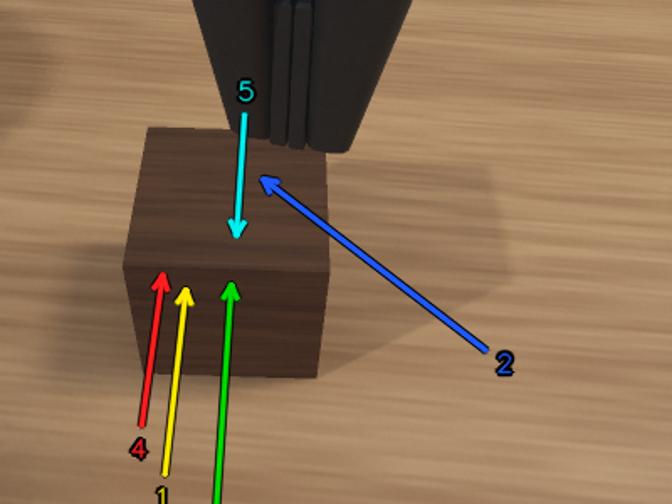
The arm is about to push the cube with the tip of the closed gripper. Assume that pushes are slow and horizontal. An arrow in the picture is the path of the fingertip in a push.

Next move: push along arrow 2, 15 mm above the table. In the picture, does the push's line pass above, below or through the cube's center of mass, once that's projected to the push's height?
Above it

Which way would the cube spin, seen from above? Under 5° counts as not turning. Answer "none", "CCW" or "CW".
CCW
